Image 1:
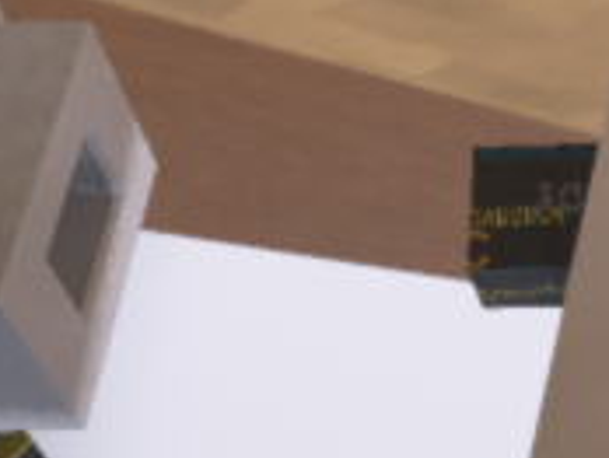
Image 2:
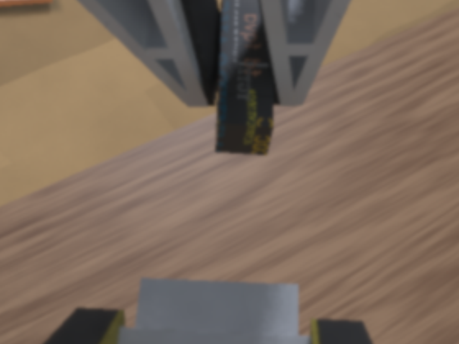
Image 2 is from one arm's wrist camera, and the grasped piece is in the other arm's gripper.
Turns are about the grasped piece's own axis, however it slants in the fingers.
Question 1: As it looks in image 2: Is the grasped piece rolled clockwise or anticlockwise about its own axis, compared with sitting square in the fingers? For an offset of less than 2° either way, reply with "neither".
Clockwise
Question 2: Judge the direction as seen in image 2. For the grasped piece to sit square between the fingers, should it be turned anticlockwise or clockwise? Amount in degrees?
12° anticlockwise
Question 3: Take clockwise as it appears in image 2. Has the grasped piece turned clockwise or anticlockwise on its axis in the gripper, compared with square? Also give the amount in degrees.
12° clockwise
